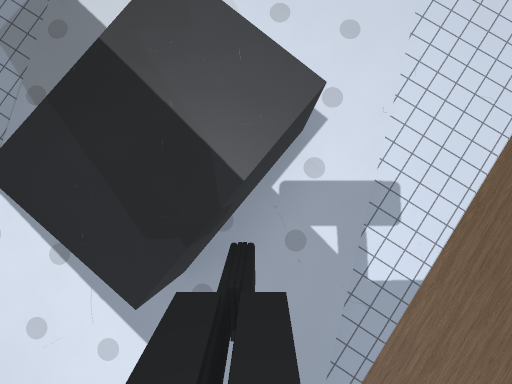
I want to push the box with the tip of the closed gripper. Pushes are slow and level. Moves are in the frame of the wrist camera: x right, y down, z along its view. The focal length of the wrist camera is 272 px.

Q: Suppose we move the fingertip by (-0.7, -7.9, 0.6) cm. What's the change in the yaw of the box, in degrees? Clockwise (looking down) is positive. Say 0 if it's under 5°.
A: -29

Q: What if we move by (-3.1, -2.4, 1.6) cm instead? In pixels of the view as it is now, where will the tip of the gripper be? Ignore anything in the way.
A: (189, 211)

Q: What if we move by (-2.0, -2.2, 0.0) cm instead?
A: (202, 218)

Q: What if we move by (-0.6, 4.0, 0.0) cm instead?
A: (231, 342)

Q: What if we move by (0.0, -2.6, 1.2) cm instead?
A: (244, 209)

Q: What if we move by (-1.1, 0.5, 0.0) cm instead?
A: (221, 272)

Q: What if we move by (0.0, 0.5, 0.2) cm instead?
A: (243, 272)

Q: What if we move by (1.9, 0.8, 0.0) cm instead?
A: (281, 279)
